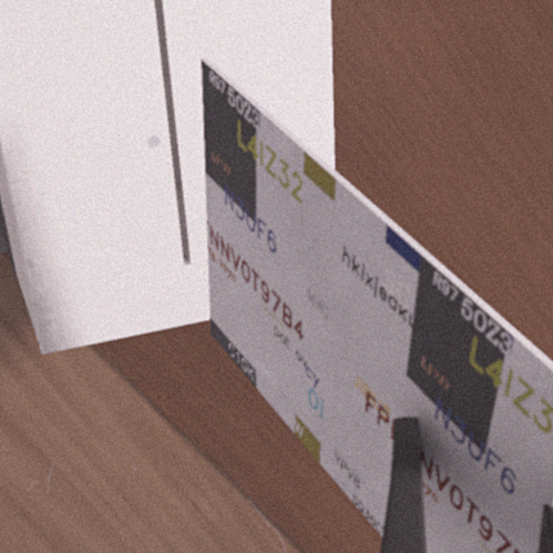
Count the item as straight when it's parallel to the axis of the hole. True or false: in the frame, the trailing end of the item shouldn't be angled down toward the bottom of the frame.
True

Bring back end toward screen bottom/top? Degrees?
Toward screen top, 9°

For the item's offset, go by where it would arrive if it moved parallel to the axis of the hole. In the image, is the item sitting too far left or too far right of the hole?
Left

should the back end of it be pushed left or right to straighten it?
left

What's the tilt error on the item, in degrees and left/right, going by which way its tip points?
12° left
